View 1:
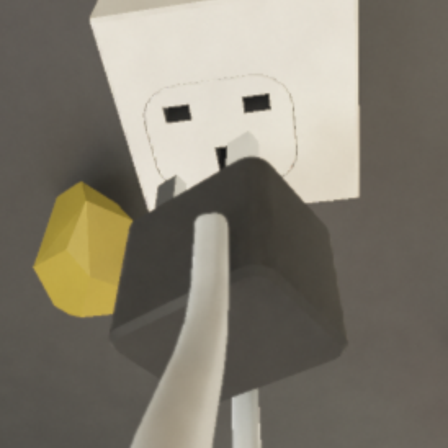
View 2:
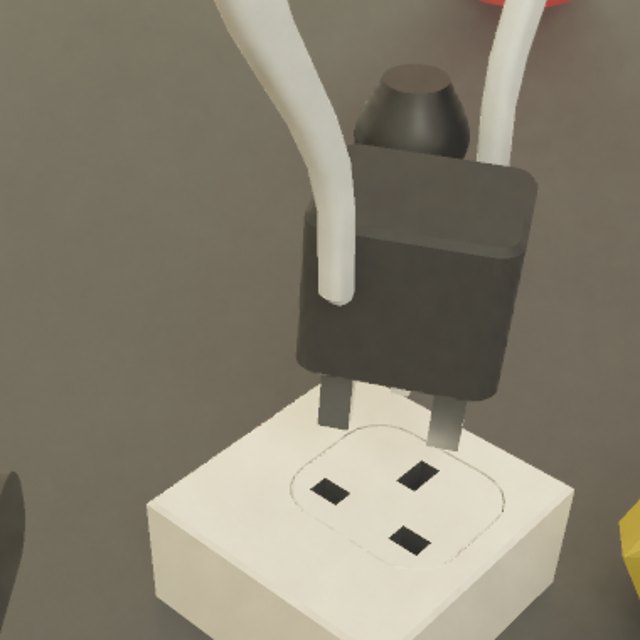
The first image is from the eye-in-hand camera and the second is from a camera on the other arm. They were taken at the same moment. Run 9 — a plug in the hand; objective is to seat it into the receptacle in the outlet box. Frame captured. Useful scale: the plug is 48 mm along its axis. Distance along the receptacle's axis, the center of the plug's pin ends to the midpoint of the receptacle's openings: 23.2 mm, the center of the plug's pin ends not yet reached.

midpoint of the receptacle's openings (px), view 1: [222, 137]
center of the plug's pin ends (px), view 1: [229, 186]
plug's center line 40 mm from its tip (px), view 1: [228, 314]
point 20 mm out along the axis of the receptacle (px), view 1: [221, 180]
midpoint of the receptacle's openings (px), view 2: [396, 492]
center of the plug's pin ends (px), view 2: [396, 406]
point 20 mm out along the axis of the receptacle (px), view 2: [403, 422]
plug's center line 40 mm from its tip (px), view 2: [419, 233]
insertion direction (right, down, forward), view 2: [0.00, 0.73, 0.68]
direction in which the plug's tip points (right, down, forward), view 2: [-0.04, 0.75, 0.67]
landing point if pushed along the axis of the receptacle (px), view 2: [389, 488]
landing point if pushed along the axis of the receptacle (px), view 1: [229, 137]
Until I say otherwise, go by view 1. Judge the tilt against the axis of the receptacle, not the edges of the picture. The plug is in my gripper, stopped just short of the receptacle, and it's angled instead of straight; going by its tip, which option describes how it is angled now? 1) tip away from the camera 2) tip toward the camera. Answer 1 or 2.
2
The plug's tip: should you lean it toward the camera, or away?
away
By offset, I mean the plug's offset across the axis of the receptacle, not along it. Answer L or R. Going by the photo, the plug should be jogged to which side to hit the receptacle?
L
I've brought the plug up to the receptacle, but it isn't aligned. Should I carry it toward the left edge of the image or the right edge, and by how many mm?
The left edge, 2 mm
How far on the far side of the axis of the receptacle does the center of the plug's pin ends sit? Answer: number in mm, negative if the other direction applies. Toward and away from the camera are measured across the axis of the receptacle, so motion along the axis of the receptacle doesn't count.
0
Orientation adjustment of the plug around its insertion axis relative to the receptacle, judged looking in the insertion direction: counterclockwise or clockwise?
clockwise
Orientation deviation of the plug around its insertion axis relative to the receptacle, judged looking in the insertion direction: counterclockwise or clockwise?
counterclockwise
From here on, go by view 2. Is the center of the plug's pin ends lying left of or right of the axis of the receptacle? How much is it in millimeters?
left, 2 mm
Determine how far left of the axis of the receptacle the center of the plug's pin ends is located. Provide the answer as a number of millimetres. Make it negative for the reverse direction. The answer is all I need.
2
